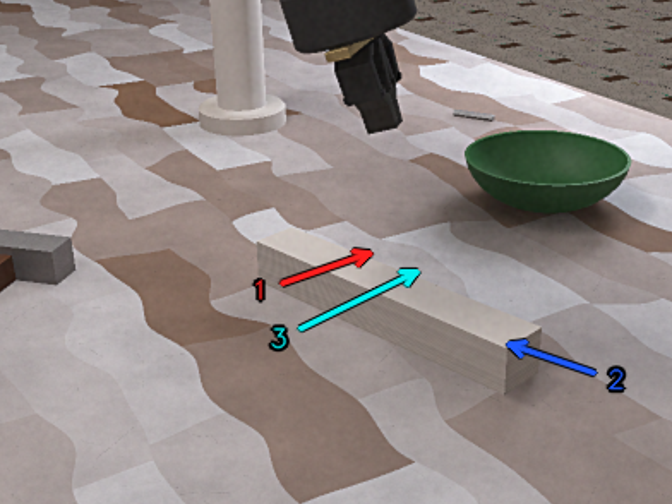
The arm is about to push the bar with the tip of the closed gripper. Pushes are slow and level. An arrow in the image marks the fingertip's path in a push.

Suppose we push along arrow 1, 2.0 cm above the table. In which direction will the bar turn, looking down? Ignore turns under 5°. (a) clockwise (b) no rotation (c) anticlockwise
a
